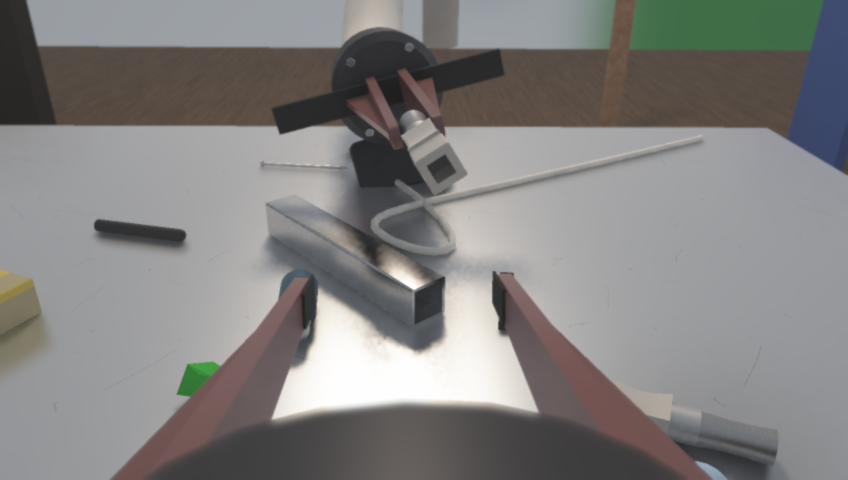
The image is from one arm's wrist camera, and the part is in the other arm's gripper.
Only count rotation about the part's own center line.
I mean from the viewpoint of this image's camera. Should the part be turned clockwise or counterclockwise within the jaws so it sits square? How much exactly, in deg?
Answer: clockwise, 18°

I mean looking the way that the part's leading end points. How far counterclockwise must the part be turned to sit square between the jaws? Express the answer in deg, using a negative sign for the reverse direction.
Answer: +18
